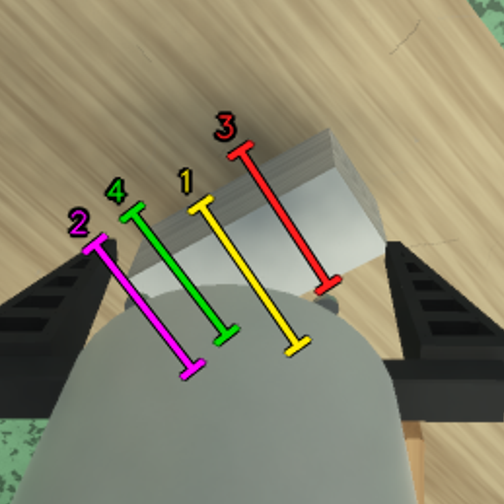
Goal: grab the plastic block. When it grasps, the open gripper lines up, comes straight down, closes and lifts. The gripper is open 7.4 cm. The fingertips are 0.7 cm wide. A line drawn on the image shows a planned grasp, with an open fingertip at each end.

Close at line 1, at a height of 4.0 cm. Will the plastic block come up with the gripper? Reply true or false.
false
